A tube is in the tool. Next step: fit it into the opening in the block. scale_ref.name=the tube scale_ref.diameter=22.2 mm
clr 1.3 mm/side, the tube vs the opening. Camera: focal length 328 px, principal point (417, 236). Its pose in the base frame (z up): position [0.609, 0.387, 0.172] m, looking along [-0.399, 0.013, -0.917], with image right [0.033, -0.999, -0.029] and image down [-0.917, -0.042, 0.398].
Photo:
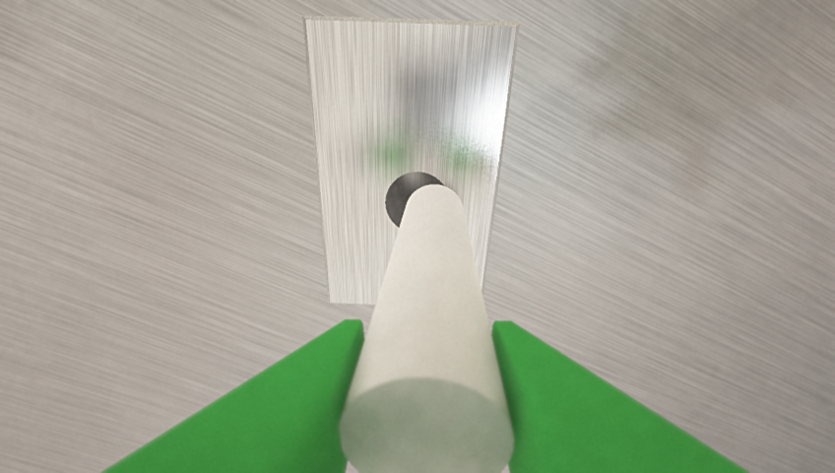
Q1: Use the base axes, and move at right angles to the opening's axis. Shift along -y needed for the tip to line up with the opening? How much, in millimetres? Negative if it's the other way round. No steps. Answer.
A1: -6.7
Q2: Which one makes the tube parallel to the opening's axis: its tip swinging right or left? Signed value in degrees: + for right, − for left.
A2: -2
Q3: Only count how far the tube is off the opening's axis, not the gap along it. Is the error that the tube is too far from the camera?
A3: Yes
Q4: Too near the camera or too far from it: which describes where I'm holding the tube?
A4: Too far from it.
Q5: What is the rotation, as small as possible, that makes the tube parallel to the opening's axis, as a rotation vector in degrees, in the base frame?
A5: [2, -1, 0]
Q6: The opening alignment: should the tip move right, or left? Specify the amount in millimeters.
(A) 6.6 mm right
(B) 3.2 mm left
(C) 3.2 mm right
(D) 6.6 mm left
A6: D
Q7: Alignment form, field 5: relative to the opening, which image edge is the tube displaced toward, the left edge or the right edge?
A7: Right edge
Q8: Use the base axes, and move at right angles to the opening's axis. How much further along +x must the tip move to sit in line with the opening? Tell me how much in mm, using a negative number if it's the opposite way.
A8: 2.9
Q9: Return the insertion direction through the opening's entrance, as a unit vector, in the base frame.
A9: [0.00, 0.00, -1.00]
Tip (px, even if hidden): (434, 212)
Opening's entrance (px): (417, 203)
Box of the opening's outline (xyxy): [385, 171, 449, 233]
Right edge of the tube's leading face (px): (460, 212)
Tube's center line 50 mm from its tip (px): (431, 277)
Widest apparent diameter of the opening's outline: 64 px
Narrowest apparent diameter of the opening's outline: 61 px
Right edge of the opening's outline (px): (449, 204)
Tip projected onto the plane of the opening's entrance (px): (434, 211)
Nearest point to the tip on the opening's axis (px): (417, 204)
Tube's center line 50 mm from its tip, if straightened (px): (438, 279)
